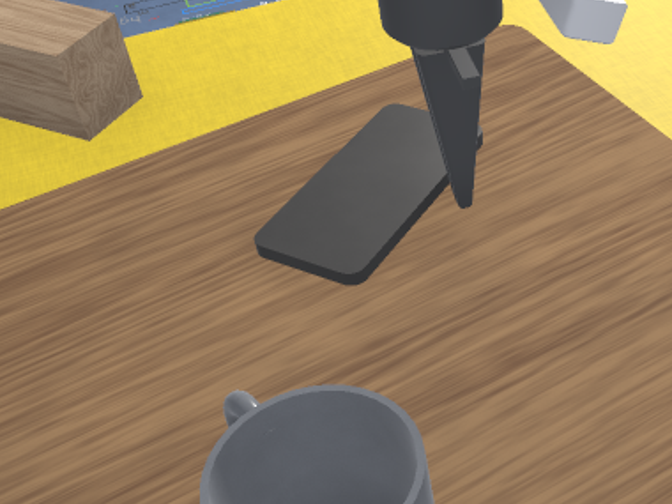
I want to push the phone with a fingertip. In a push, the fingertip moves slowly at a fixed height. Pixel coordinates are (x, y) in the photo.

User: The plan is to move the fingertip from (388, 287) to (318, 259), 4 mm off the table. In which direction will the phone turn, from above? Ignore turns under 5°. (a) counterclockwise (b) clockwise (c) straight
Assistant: b
